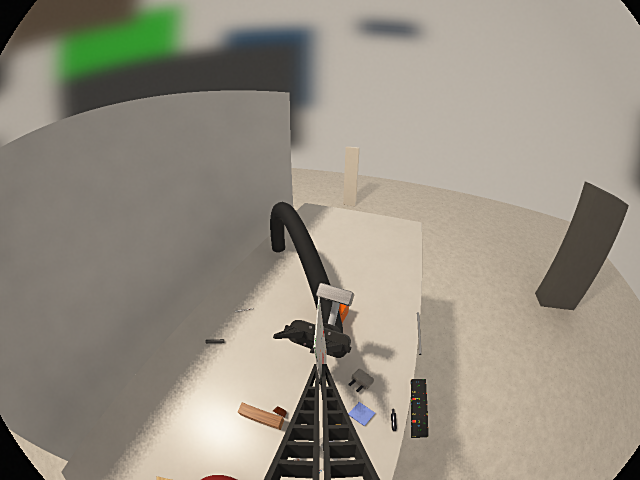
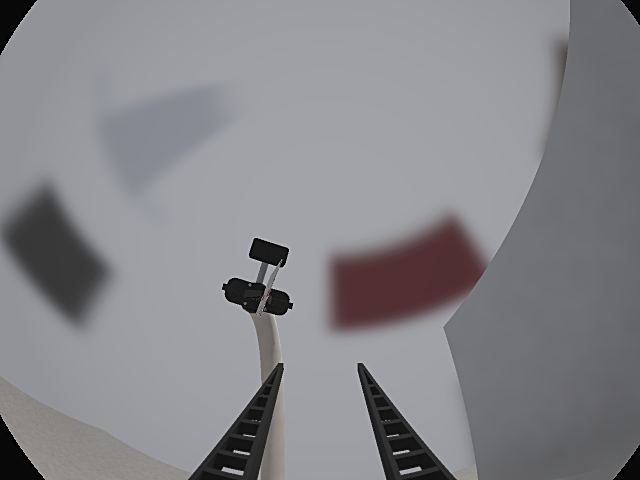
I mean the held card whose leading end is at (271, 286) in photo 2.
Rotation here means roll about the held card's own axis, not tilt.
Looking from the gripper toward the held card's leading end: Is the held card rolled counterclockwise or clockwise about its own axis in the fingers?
counterclockwise
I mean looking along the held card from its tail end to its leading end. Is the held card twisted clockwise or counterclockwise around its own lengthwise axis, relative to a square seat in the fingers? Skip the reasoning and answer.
counterclockwise
